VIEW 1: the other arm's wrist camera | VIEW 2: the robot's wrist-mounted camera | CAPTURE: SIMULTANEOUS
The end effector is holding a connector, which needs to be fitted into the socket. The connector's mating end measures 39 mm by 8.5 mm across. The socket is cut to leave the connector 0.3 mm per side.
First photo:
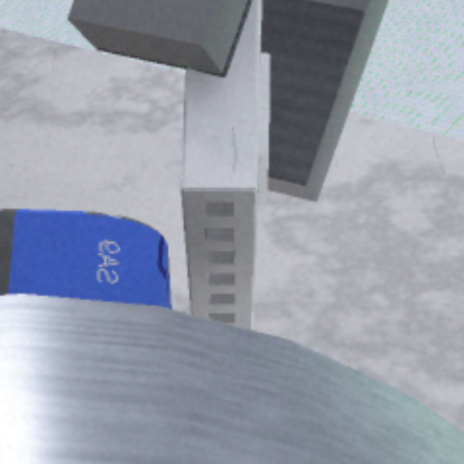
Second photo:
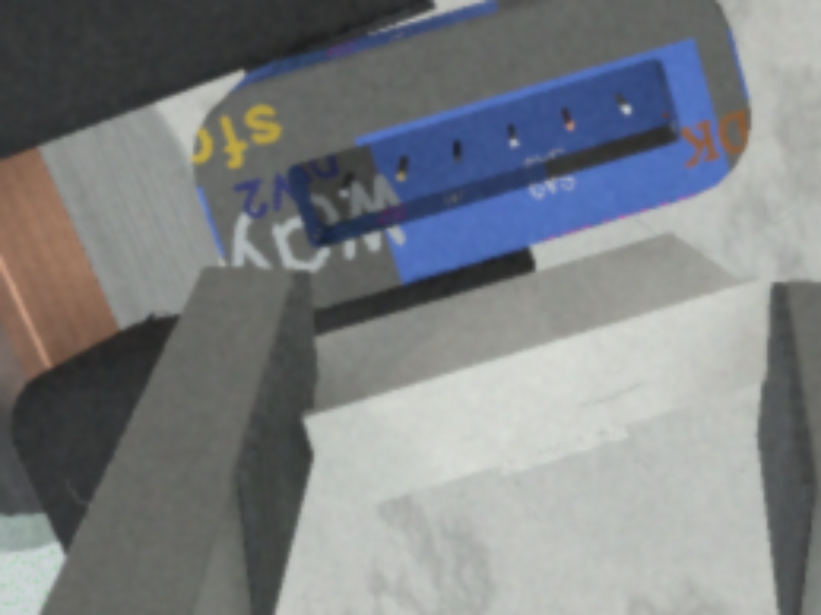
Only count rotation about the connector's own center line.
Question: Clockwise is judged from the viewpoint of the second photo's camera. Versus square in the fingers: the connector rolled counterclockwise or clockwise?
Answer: counterclockwise
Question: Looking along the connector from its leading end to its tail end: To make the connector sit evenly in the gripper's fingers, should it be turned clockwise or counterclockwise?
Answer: counterclockwise
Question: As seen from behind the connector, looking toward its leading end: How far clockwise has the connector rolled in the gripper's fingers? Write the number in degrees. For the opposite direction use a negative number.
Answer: -16.0
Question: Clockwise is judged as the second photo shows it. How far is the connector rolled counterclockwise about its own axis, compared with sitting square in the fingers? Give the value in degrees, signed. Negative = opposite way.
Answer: +16.0
